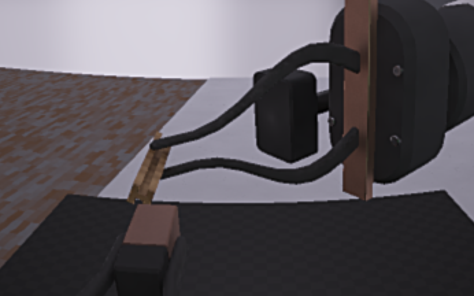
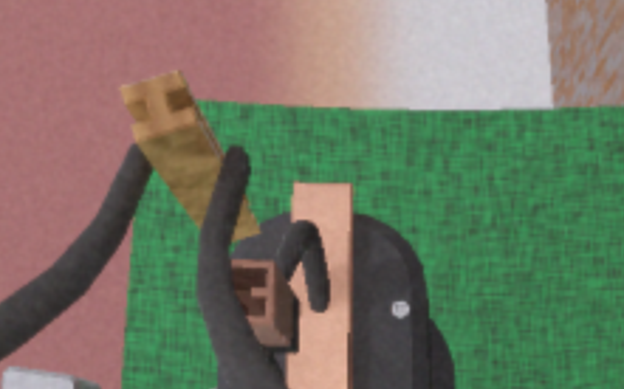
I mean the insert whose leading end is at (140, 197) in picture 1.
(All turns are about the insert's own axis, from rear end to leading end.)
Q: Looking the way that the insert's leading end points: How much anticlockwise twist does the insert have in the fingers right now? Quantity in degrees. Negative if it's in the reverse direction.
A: +23

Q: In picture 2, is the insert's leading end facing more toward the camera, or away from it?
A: Away
